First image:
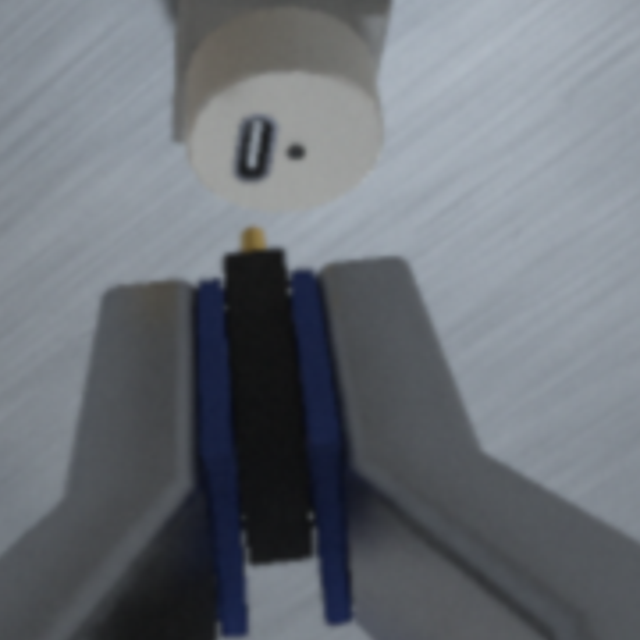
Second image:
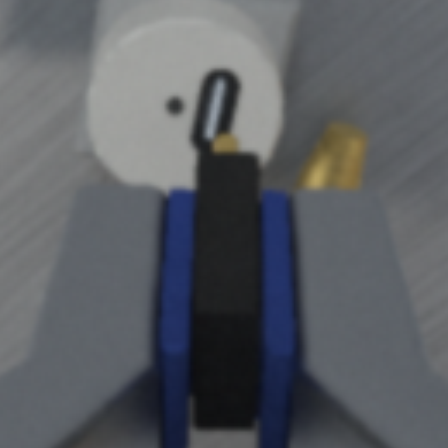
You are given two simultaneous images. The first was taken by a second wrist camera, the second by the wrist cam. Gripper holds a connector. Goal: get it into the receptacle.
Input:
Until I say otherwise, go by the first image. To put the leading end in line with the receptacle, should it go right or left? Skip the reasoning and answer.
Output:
Right

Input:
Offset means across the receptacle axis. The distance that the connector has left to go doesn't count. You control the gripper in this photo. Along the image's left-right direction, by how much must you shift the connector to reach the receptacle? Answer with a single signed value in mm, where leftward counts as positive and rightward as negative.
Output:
-1 mm

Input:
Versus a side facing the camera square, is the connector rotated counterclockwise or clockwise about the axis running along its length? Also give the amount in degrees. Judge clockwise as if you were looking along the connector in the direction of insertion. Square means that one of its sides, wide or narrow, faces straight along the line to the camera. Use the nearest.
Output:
0°

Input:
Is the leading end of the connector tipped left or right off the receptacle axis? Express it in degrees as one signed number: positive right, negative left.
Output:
-1

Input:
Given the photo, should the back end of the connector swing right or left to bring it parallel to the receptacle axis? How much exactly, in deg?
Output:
Left, 1°

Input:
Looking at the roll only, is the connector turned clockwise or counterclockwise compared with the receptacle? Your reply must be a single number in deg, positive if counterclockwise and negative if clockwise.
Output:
10

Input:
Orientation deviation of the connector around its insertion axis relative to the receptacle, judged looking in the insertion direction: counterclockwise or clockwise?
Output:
counterclockwise

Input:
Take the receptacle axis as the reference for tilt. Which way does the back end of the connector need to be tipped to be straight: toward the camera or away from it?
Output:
The back end needs to be tipped away from the camera.

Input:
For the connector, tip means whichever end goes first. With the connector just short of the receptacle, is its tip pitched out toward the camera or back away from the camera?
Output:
Back away from the camera
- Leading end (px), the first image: (254, 261)
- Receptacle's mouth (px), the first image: (255, 149)
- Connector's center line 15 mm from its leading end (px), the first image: (264, 370)
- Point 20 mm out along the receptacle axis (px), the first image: (263, 303)
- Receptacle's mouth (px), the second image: (215, 112)
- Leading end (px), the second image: (226, 168)
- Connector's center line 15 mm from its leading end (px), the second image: (225, 264)
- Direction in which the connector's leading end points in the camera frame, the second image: [0.05, -0.60, 0.80]
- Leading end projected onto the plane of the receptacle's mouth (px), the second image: (221, 113)
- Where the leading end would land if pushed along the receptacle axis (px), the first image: (248, 148)

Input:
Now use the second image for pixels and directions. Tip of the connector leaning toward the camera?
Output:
Yes

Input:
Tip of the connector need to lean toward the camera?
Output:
No
